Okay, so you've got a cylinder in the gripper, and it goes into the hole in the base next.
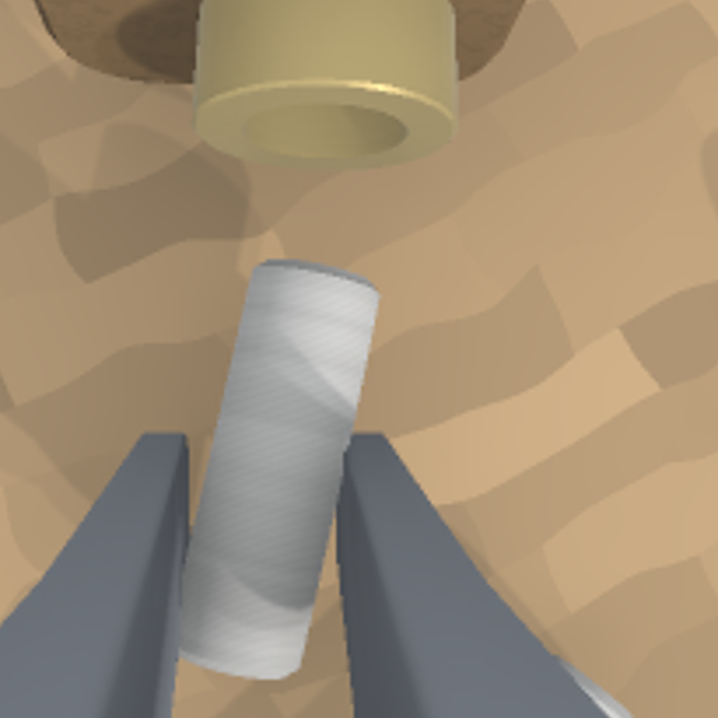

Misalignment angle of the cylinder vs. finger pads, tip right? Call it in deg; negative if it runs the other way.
12
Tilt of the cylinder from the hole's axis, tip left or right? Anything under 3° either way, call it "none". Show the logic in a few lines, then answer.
Tip at (318, 273)
30 mm back along its center line: (254, 562)
If it were straight, that would be at (308, 569)
The difference has a component of 54.2 px left
At about 10.32 px/mm, that's 54.2 / 10.32 = 5.3 mm
Its back end leans asin(5.3 / 30) = 10° that way, so its tip points right
=> right
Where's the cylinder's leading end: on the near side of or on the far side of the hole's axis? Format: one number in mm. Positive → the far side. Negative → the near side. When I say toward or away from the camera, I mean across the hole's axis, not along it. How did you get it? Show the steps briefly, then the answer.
Tip at (318, 273), hole at (324, 132)
Gap along the axis ≈ 12.2 mm
Pushed straight in, it lands at (320, 159)
Its miss has a component of 26.4 px to the far side
Scale that way ≈ 3.1 px/mm
Offset = 26.4 / 3.1 = 8.5 mm
=> 8.5
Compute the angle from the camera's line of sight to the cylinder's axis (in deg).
80
